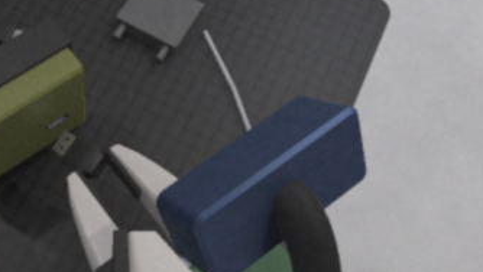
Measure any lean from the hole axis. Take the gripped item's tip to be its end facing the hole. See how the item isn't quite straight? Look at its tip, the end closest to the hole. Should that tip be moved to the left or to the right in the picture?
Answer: Right
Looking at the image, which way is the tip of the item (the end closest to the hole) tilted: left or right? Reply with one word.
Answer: left
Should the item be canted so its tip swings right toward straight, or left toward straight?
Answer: Right
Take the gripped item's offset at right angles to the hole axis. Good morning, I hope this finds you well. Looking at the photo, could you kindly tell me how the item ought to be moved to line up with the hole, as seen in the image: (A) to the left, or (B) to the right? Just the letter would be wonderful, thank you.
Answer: B
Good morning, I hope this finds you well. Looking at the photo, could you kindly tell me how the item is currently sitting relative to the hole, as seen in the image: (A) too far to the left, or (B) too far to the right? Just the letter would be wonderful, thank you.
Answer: A
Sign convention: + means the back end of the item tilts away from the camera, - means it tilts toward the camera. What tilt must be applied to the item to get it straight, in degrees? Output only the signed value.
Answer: +23.7
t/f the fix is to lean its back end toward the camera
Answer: false
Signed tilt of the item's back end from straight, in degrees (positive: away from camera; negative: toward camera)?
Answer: -23.7°
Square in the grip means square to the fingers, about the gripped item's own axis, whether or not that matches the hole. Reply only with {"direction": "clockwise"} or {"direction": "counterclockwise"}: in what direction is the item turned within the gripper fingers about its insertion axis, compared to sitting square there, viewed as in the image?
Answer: {"direction": "counterclockwise"}
